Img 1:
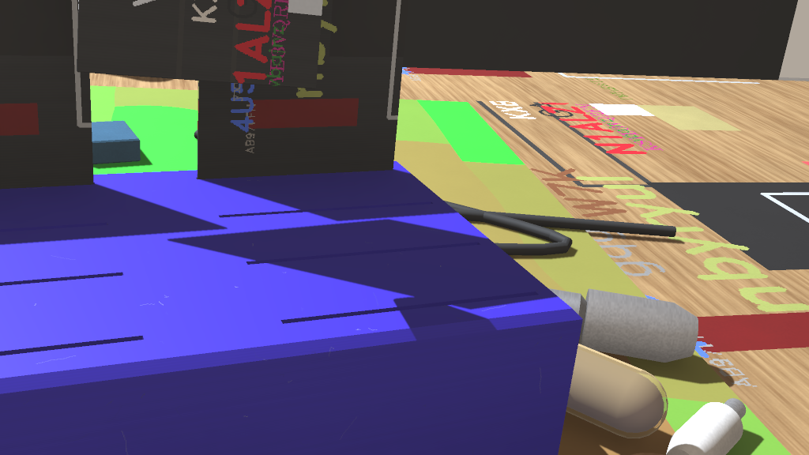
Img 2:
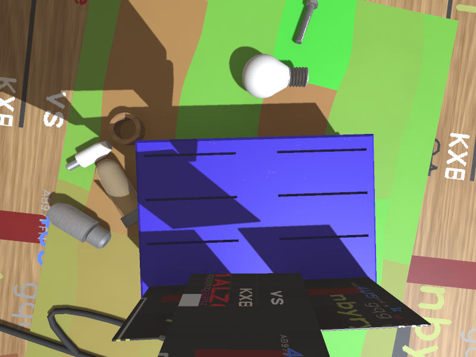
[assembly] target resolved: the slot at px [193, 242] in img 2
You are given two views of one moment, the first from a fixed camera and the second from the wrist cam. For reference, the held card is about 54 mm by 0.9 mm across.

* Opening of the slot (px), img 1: (330, 209)
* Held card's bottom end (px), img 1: (202, 80)
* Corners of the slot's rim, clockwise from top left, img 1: (222, 215), (428, 201), (430, 203), (223, 217)
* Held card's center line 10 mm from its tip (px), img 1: (204, 36)
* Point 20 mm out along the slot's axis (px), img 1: (336, 130)
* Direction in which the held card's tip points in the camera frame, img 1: [-0.10, 0.97, 0.20]
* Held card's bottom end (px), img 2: (245, 274)
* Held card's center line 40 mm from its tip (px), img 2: (243, 334)
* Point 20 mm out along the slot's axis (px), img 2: (187, 251)
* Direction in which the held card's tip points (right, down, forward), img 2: [0.04, -0.18, 0.98]
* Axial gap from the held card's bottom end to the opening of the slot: 30 mm
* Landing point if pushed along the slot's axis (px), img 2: (242, 255)
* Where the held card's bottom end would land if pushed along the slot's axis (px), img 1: (201, 202)
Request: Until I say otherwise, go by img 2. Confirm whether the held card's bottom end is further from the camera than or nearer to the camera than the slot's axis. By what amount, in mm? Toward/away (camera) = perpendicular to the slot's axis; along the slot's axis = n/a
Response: Further, 4 mm
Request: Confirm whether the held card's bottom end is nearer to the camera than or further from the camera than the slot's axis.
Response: Further
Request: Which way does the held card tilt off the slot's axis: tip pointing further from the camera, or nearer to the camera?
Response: Nearer
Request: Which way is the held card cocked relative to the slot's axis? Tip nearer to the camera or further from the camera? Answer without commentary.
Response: Nearer
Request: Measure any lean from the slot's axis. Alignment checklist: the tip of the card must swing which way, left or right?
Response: left
